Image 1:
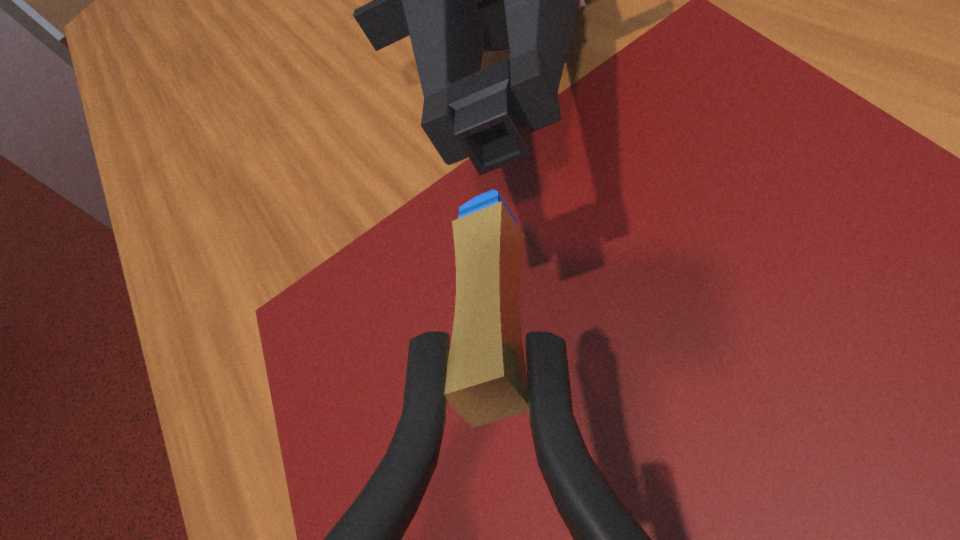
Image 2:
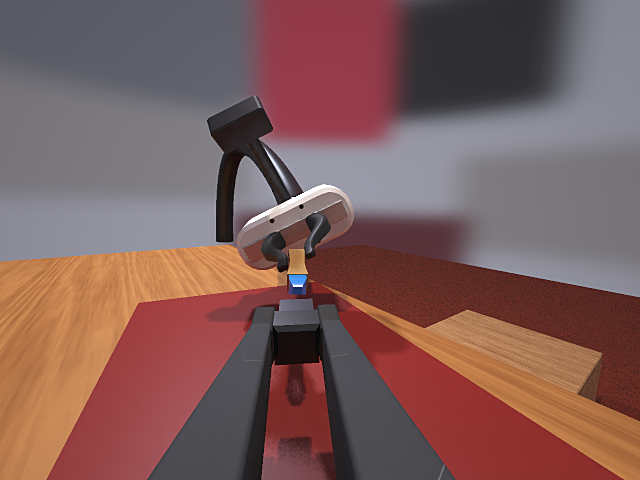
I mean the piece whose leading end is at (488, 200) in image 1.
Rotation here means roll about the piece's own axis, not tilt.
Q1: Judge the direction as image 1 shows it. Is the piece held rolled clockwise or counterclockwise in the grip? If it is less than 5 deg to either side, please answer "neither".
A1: counterclockwise

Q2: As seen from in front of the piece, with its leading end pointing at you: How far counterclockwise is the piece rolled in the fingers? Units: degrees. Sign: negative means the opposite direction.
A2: -28

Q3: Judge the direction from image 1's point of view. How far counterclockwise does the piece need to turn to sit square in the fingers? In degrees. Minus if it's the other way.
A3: -28

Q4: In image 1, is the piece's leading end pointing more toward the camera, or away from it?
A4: away

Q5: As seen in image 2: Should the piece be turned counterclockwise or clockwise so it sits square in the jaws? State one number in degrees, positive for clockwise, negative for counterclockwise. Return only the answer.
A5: -28
